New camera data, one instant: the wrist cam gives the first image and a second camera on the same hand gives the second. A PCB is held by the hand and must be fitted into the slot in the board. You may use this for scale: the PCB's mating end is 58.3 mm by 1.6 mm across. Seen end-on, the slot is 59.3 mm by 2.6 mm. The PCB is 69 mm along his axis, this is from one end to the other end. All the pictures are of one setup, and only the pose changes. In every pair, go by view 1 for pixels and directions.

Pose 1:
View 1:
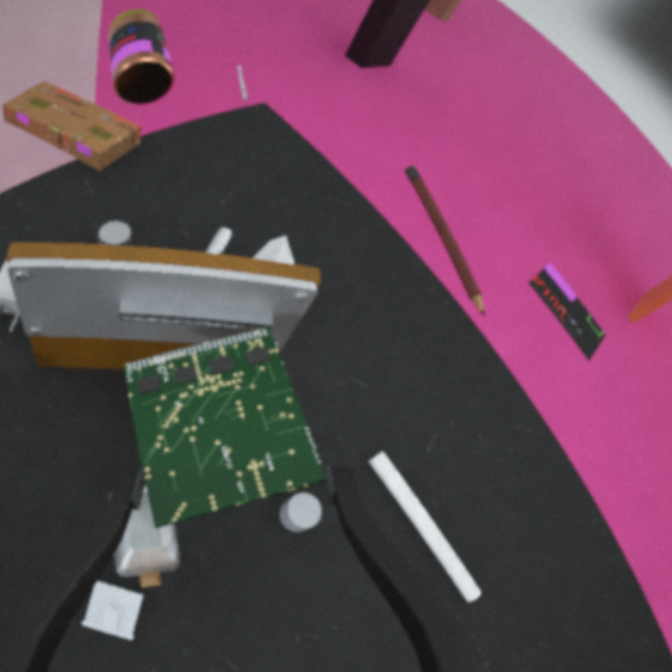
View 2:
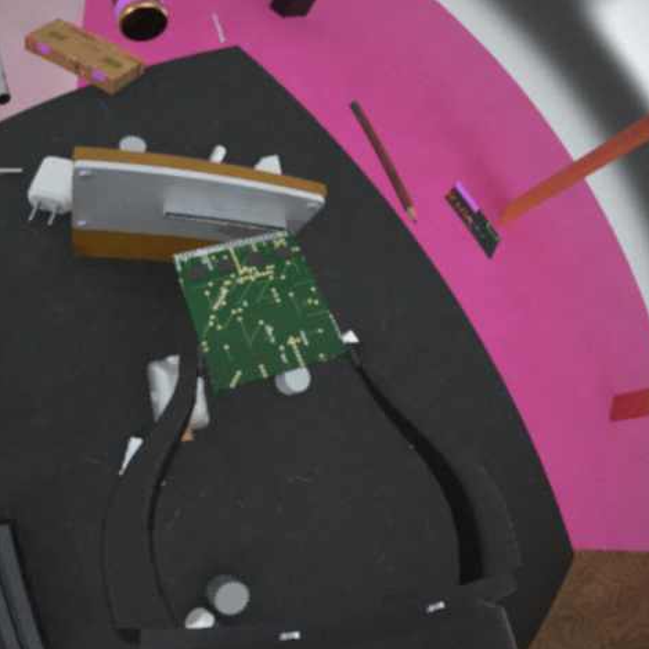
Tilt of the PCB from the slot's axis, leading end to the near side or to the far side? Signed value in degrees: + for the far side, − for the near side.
13
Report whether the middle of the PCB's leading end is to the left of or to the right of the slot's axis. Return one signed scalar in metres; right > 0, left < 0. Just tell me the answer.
0.000
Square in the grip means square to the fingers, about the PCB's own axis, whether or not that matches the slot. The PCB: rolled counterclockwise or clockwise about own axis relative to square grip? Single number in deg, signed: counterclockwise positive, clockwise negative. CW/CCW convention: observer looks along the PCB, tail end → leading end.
1
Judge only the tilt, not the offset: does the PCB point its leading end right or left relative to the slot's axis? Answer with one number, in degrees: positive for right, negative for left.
-13
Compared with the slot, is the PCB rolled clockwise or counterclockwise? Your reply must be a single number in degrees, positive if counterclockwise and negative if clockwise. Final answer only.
15
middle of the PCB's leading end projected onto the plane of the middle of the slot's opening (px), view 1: [197, 315]

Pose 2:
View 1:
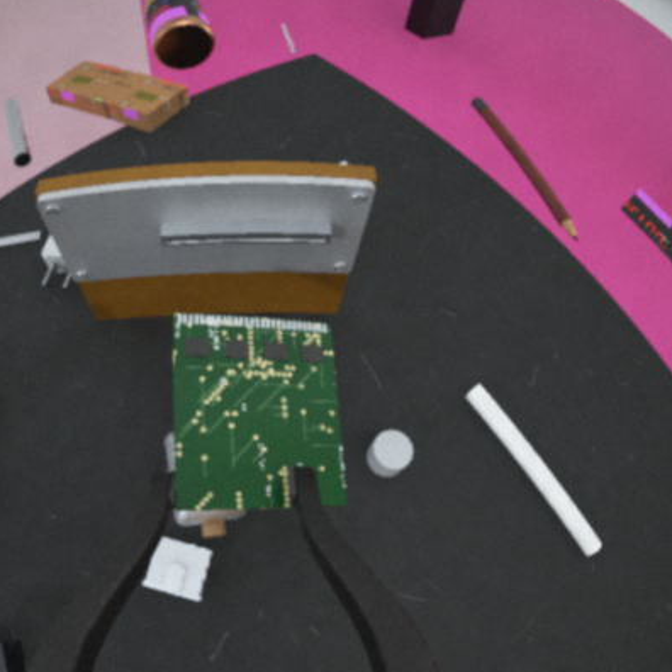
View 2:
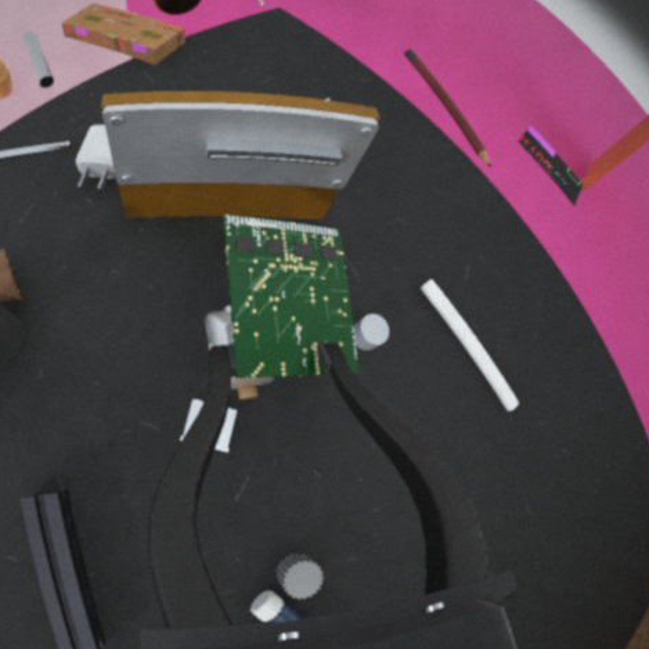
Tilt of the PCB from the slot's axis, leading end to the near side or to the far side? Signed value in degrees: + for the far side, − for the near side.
-5
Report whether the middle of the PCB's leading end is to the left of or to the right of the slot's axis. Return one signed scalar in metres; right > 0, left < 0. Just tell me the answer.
0.003
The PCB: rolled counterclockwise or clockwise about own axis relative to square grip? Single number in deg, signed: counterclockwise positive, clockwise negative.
-15
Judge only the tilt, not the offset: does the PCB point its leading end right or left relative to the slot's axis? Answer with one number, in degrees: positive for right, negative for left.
-2
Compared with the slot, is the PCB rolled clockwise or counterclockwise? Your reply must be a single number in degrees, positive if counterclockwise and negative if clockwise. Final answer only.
-14
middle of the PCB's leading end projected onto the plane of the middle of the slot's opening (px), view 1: [253, 255]

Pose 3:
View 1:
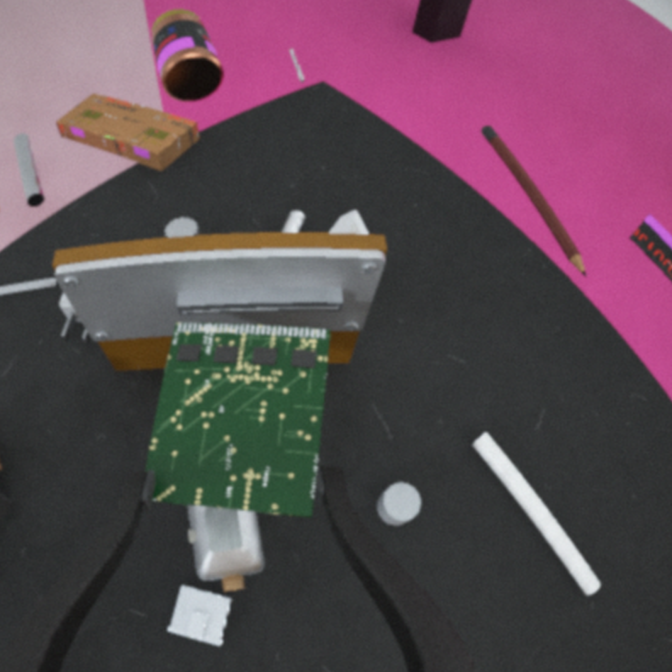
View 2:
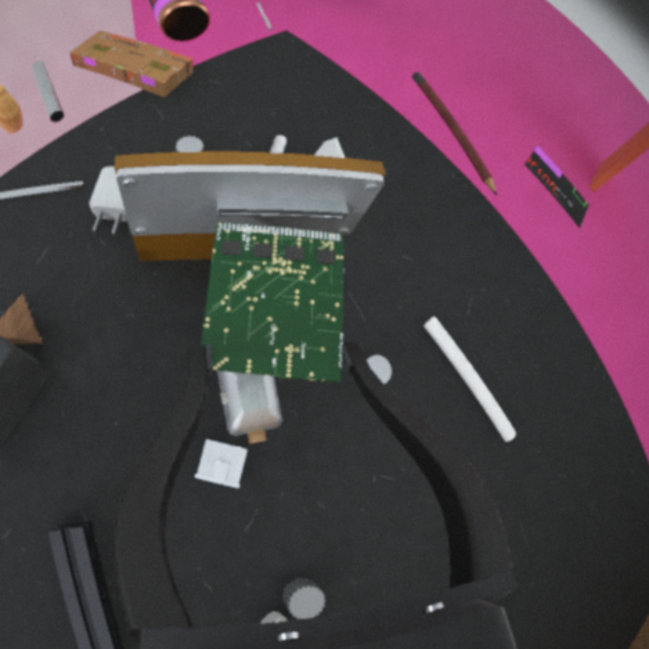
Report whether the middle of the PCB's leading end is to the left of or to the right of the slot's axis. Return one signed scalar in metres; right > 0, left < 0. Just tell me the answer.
-0.003
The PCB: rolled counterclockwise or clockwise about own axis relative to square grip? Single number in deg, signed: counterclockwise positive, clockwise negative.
7
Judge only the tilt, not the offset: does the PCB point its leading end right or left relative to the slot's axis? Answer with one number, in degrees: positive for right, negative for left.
9
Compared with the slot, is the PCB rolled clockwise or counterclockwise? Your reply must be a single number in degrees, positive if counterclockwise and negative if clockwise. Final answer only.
7
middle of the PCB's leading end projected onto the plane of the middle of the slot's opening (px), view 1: [251, 304]

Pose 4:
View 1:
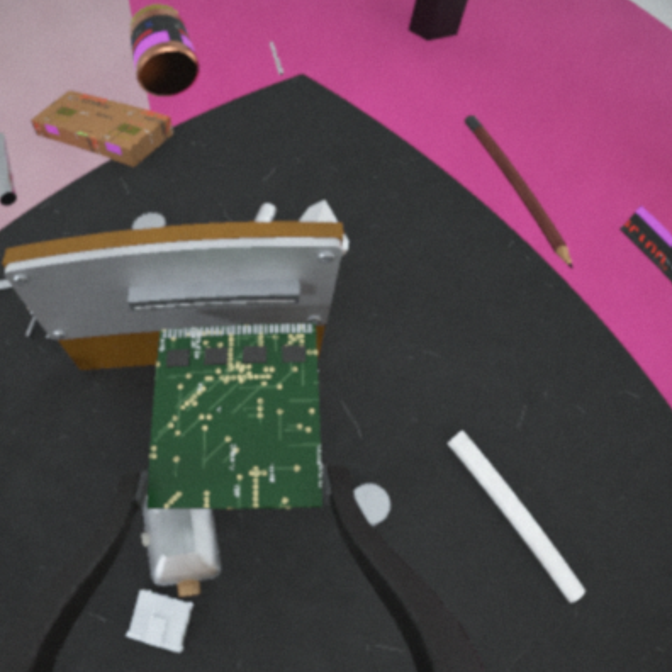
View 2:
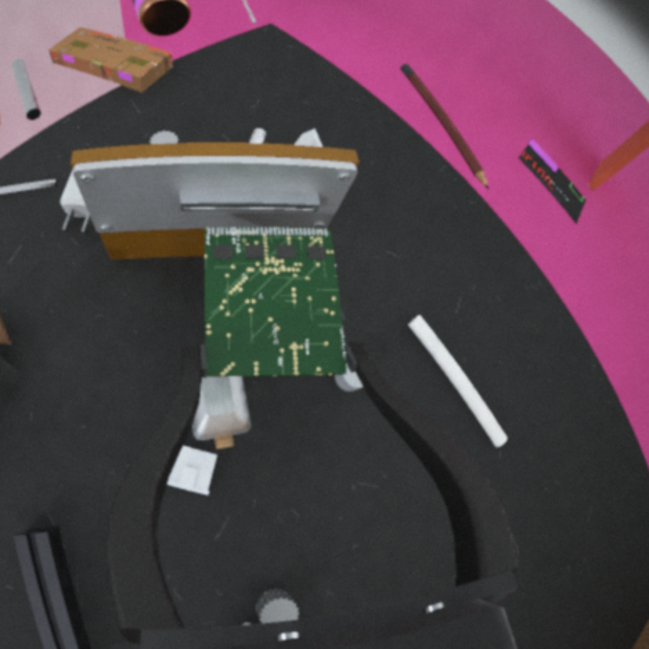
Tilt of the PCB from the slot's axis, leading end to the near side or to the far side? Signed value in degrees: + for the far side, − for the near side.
1
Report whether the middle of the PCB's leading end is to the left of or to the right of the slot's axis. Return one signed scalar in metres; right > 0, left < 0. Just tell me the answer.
0.009
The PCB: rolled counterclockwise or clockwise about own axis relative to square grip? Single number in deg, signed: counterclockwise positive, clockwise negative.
3
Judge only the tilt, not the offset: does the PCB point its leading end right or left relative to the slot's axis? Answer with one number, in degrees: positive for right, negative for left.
2
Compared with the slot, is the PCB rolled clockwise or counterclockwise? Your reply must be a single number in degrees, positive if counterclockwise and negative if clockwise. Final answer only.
3
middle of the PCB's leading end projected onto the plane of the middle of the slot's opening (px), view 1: [237, 310]

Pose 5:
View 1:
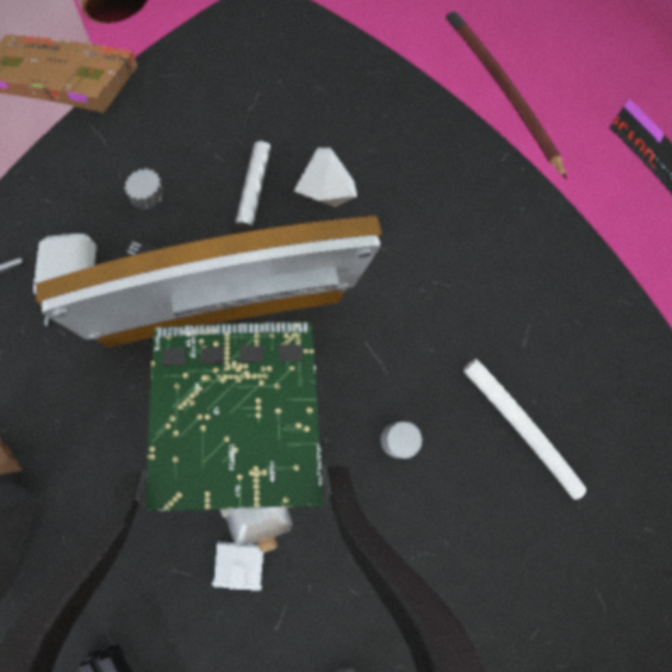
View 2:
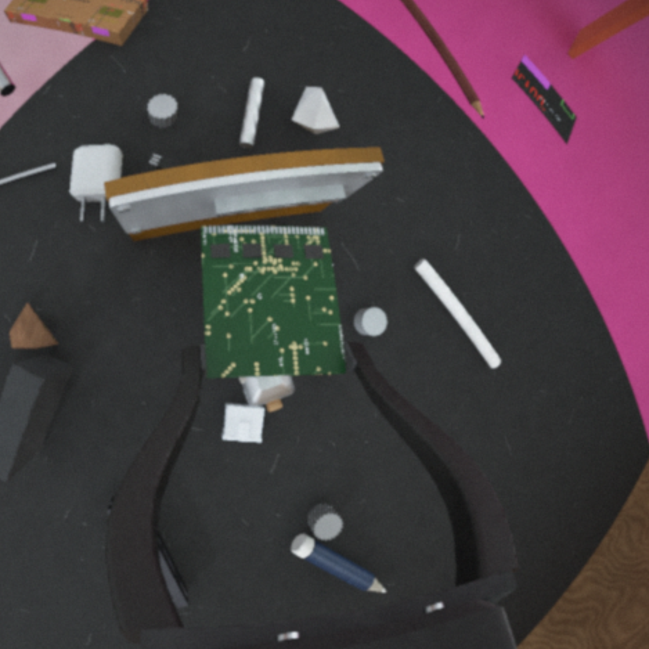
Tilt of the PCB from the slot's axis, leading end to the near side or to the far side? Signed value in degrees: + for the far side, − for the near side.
18
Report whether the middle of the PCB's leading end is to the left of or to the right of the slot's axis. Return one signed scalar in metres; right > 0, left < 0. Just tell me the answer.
-0.011
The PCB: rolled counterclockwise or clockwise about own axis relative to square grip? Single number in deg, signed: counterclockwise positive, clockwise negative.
0
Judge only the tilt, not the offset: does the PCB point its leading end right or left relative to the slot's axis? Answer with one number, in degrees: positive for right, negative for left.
9
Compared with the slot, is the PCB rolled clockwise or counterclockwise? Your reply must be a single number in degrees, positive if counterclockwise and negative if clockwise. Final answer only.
0
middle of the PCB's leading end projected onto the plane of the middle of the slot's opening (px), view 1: [228, 302]

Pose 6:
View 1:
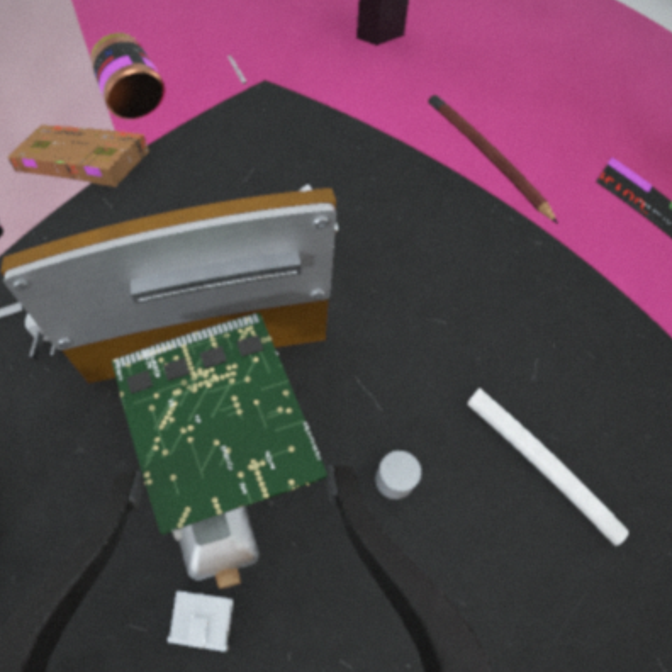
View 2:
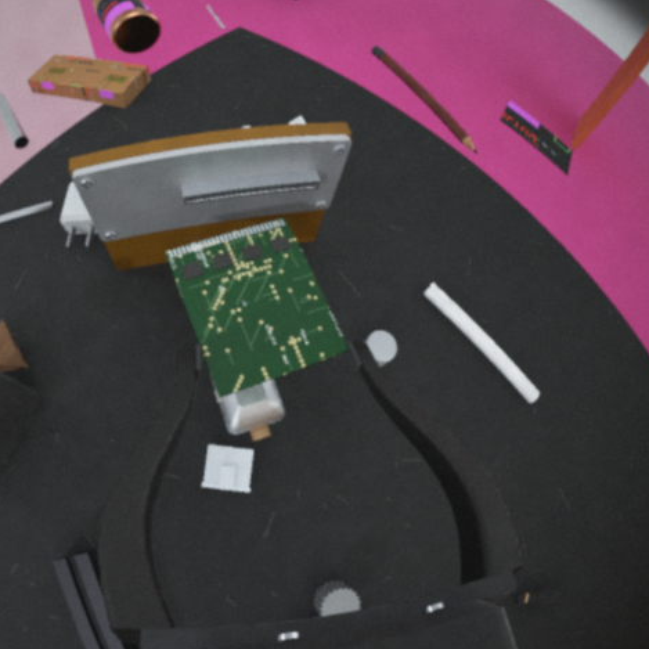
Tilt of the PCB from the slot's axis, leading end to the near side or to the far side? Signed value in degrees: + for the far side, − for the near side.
-1
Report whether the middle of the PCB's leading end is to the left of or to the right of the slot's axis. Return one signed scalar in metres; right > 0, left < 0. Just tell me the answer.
-0.013
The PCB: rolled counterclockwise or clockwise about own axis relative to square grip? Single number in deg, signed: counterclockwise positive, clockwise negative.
0
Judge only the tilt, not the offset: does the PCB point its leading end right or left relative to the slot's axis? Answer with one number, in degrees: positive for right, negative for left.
-11
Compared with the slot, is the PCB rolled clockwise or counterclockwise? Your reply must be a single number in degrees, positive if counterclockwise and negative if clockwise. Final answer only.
-3
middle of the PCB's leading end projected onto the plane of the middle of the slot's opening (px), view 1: [183, 307]
